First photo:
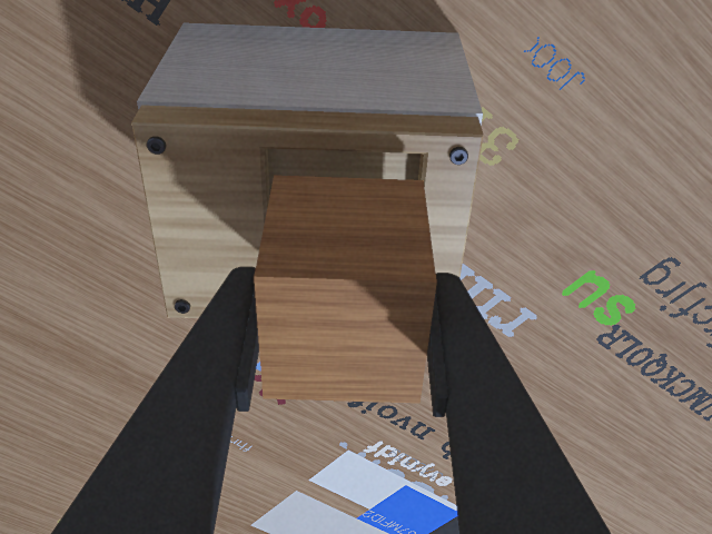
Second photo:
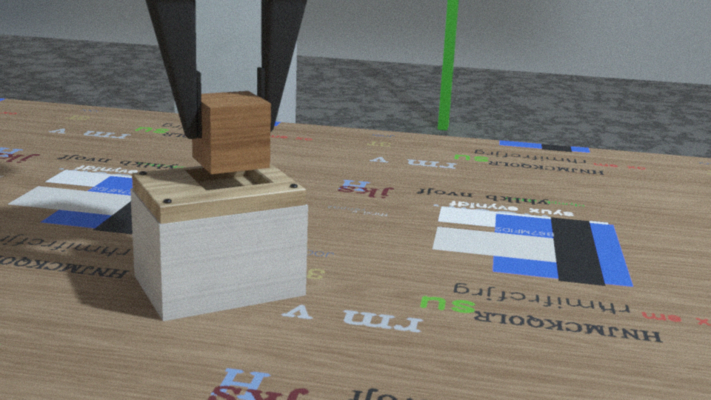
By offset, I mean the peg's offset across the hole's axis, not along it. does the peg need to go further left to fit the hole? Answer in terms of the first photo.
yes

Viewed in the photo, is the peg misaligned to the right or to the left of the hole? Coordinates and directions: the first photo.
Right

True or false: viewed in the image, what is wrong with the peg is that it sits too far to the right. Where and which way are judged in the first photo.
True
